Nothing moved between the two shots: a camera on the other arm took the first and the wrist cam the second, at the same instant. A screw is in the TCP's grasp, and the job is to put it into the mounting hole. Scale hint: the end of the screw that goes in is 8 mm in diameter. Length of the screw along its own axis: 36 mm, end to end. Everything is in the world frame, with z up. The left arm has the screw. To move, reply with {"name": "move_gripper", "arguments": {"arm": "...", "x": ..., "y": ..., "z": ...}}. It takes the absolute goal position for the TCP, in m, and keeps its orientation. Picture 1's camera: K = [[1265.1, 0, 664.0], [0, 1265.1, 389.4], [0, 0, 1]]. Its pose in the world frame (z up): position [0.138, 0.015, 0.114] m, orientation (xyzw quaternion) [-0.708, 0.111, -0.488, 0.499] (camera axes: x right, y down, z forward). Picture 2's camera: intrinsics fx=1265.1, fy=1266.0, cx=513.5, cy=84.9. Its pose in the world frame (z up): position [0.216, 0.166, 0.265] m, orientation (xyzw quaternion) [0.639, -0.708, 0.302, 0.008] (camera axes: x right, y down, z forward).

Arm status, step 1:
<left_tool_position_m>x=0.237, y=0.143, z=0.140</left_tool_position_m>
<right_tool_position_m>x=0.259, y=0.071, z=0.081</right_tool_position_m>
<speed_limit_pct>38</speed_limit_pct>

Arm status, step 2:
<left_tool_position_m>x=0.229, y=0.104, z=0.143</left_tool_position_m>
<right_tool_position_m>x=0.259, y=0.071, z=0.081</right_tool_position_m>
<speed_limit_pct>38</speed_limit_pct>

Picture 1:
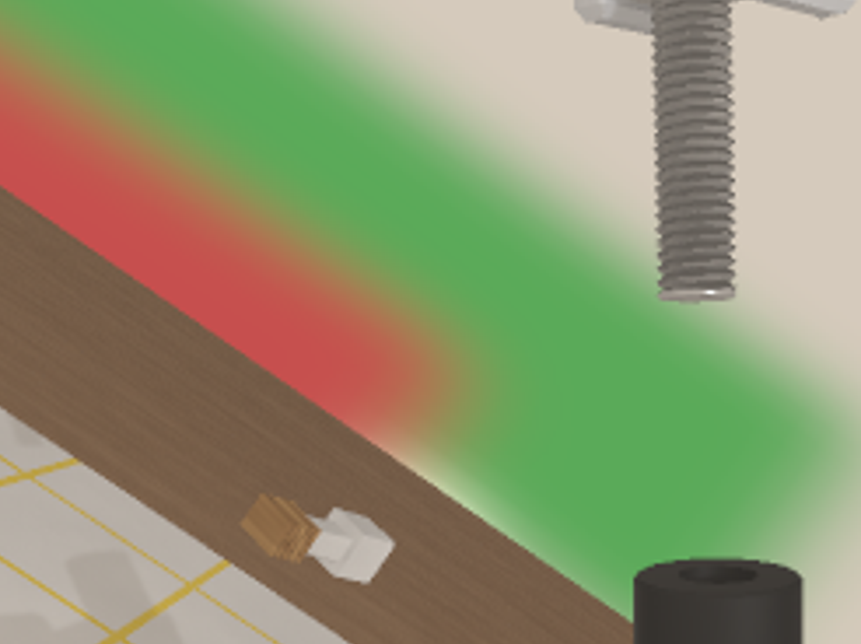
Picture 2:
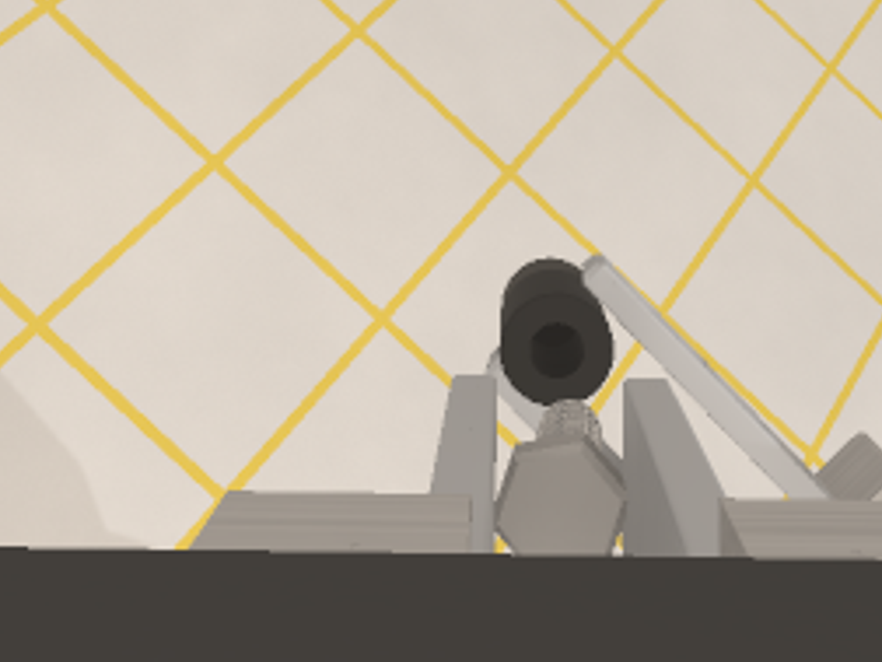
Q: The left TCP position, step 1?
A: x=0.237, y=0.143, z=0.140

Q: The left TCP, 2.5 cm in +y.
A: {"name": "move_gripper", "arguments": {"arm": "left", "x": 0.229, "y": 0.129, "z": 0.143}}

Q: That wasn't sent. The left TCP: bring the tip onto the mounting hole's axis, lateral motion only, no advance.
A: {"name": "move_gripper", "arguments": {"arm": "left", "x": 0.233, "y": 0.105, "z": 0.144}}
